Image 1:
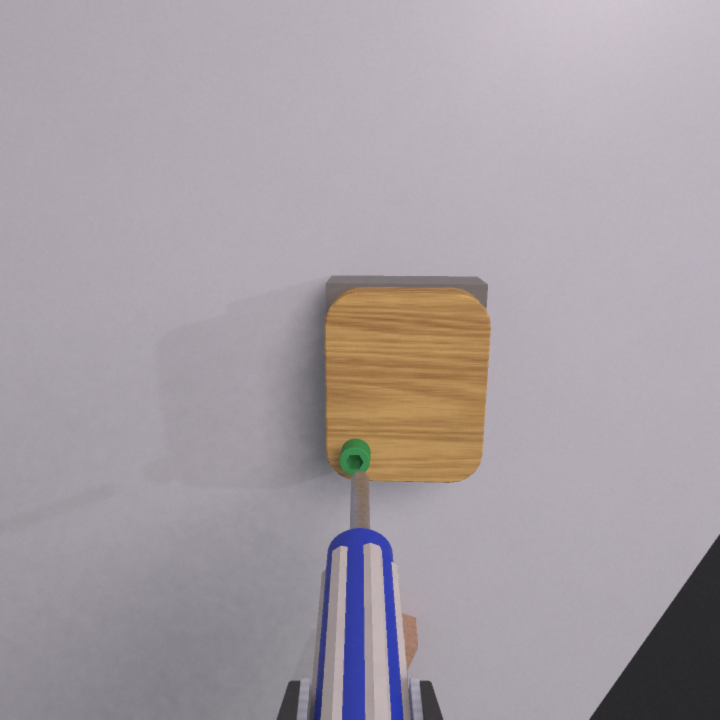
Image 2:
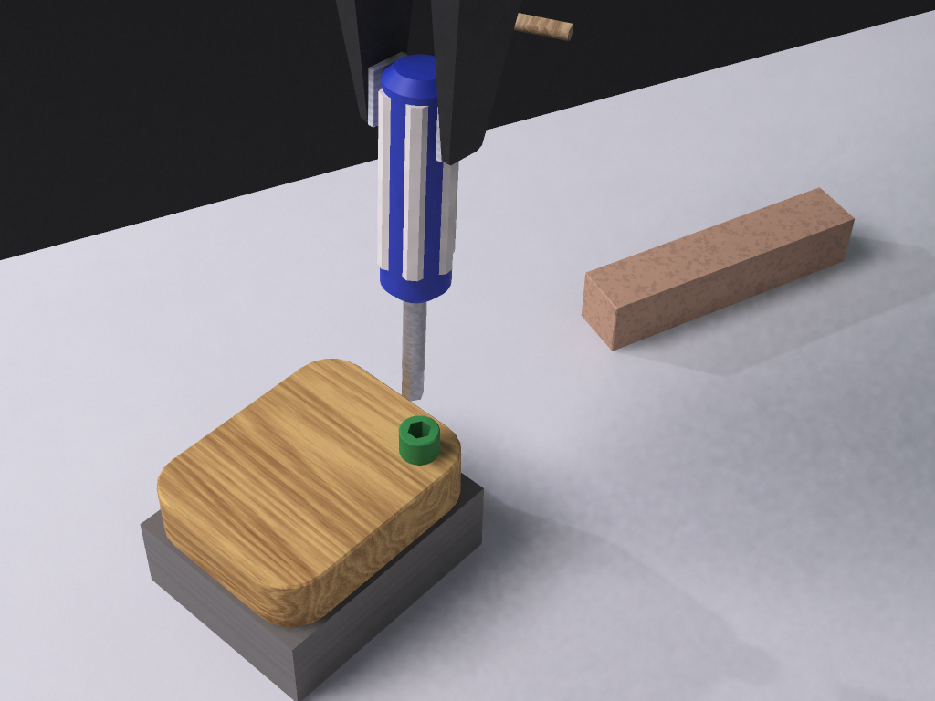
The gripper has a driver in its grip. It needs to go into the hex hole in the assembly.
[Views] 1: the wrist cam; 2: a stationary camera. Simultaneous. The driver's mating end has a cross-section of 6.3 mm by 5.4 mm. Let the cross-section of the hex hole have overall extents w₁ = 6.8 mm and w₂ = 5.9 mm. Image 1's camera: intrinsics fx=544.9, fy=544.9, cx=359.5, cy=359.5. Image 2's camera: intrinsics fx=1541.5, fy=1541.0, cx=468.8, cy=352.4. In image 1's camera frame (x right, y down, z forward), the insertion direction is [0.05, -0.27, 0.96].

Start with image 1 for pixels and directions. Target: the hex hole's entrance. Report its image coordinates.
(354, 462)
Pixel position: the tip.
(360, 477)
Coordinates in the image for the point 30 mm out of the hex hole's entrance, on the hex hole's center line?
(349, 503)
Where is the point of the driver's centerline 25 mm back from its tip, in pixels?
(360, 522)
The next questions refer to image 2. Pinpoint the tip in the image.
(412, 395)
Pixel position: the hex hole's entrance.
(419, 429)
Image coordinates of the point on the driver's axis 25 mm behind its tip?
(414, 323)
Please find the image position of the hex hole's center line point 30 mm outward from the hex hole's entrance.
(418, 353)
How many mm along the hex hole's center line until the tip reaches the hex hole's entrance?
12 mm
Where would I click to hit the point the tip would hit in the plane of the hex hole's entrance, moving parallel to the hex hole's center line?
(412, 424)
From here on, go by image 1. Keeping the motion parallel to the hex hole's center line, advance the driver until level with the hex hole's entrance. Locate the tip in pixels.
(361, 462)
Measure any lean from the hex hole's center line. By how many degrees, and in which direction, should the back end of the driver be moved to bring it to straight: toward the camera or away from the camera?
5°, toward the camera
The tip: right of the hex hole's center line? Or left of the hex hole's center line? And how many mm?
3 mm right
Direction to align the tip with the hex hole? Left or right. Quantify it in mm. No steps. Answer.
3 mm left
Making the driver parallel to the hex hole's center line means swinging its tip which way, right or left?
right
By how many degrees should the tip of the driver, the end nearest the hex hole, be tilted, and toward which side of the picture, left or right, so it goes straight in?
3° to the right
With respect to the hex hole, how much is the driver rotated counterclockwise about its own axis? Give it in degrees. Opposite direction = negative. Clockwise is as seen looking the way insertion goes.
0
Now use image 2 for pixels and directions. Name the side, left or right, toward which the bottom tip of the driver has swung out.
left
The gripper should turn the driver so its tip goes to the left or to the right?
So the tip goes to the right.
